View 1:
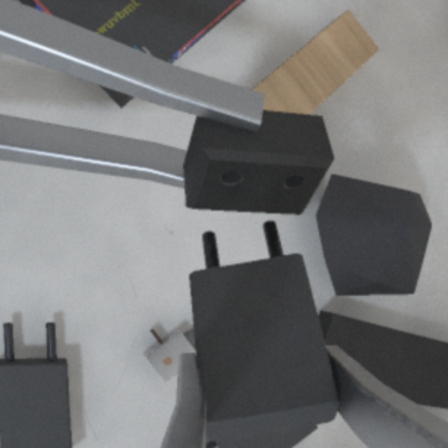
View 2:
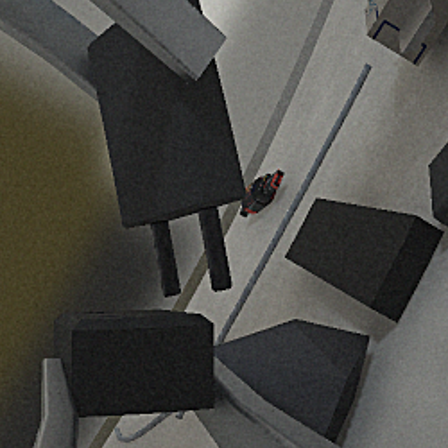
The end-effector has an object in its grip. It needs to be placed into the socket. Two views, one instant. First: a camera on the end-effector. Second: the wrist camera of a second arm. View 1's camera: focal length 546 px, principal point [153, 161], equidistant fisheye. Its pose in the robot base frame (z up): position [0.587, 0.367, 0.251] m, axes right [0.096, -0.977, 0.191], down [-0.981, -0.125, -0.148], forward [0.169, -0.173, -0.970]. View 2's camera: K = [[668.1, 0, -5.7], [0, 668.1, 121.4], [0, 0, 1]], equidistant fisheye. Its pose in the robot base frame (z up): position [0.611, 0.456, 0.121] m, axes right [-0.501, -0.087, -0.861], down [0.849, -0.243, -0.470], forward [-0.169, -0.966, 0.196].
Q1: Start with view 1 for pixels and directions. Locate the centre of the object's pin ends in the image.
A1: [238, 229]
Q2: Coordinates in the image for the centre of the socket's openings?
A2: [263, 180]
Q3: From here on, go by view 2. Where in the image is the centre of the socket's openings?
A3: [105, 314]
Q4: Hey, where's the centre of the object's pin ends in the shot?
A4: [196, 293]
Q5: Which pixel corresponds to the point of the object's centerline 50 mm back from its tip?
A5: [152, 76]
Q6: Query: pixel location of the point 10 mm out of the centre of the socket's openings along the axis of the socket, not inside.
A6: [105, 268]
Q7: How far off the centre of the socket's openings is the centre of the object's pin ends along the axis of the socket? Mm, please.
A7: 4 mm
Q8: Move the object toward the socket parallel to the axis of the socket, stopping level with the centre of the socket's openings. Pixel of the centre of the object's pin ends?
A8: [196, 310]
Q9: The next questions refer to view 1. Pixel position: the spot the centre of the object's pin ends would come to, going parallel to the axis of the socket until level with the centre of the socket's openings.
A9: [237, 218]
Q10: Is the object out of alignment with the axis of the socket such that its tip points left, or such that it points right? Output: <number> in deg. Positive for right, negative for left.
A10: -3
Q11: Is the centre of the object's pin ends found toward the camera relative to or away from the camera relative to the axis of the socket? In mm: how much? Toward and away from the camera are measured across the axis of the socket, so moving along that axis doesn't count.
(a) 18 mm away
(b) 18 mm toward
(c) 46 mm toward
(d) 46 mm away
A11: a
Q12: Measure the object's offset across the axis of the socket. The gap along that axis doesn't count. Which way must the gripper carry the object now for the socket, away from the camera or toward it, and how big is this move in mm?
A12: Toward the camera, 18 mm.
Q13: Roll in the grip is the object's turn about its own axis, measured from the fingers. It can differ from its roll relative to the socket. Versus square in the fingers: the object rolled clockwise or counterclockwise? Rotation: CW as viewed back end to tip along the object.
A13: counterclockwise
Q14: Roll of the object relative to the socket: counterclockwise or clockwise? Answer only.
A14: counterclockwise
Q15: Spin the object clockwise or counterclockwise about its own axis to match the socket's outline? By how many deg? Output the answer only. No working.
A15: clockwise, 19 deg
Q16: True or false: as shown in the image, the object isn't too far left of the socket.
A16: False
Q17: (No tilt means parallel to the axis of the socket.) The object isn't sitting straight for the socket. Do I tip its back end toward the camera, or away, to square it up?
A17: Away
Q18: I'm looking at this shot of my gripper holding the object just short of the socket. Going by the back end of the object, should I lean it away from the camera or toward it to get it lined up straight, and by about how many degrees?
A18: Away from the camera, 9°
